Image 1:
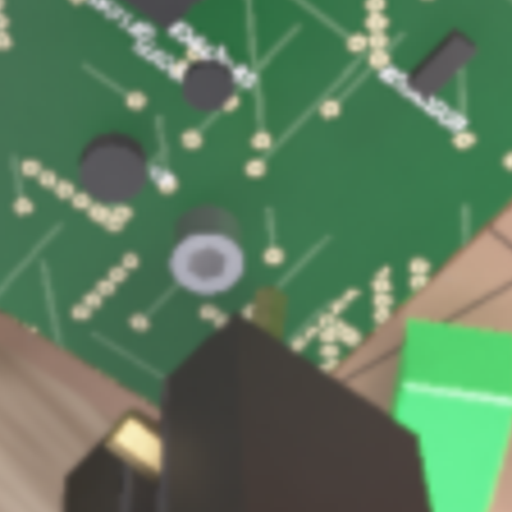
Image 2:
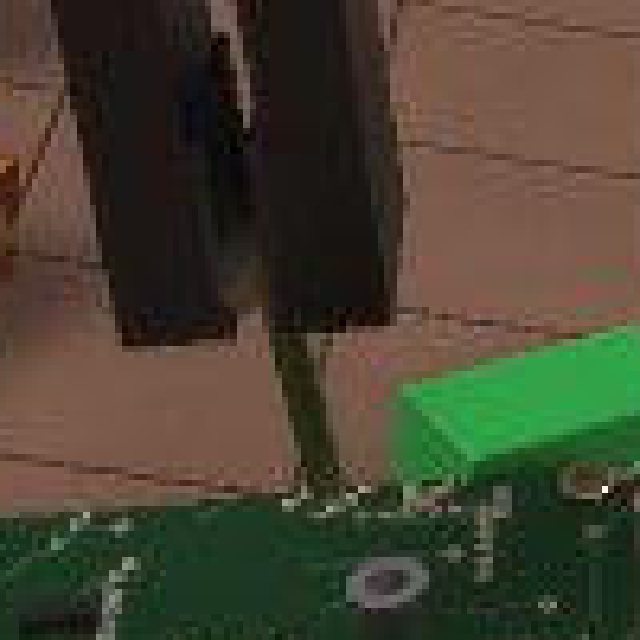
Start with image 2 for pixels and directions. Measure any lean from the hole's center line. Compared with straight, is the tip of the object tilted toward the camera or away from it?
The tip is tilted 10° away from the camera.
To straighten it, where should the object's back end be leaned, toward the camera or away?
It should be leaned away from the camera.
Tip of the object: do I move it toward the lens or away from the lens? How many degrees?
Toward the lens, 10°
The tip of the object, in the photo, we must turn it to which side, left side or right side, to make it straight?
left
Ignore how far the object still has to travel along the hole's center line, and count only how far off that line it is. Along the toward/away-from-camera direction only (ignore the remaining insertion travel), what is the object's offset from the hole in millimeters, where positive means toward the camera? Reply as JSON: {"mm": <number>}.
{"mm": -6}
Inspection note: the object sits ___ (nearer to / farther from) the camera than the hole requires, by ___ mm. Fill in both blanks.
Farther from, 6 mm
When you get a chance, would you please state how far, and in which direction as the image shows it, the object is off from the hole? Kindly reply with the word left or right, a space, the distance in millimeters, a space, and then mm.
left 4 mm
